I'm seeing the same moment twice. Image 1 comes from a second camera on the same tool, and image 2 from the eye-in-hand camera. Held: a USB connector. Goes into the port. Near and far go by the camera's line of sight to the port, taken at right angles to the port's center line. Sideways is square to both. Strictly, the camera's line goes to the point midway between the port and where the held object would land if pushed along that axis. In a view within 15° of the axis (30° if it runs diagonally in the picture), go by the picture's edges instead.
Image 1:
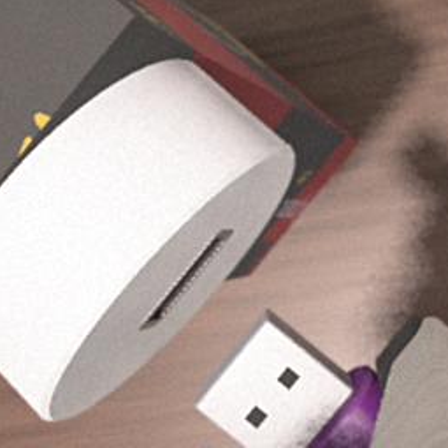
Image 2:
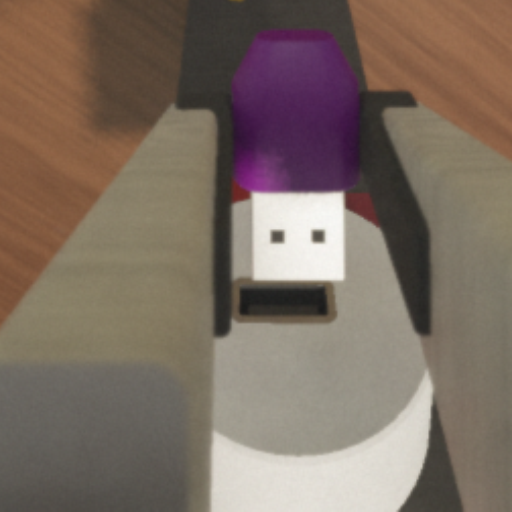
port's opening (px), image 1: (187, 278)
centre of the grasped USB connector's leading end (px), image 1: (231, 355)
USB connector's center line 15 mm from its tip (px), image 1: (338, 443)
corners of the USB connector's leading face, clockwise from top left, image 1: (266, 305), (267, 319), (194, 407), (196, 390)
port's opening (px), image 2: (283, 300)
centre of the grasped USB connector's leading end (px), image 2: (297, 271)
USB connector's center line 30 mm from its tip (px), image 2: (294, 40)
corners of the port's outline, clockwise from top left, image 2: (239, 284), (325, 284), (328, 316), (239, 315)
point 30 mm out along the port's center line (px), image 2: (284, 121)
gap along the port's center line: 10 mm
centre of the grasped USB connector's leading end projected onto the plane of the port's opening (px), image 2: (296, 328)
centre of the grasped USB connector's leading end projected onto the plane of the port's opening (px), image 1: (166, 292)
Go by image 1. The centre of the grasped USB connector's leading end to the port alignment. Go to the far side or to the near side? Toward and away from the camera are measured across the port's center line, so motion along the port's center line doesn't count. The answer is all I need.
far side
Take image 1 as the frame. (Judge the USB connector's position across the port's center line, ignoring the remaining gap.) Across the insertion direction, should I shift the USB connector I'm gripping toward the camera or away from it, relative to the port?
I should shift it away from the camera.
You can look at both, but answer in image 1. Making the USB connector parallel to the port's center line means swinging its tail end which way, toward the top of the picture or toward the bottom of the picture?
down
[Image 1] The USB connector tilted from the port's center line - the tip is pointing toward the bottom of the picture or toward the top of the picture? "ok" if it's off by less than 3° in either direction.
down
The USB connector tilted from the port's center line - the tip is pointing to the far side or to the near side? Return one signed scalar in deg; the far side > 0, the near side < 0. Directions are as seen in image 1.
-18
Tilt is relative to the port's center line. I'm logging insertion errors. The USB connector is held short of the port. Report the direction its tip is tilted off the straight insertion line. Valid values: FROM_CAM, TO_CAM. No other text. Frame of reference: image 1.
TO_CAM
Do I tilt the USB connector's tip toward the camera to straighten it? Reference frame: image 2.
No.
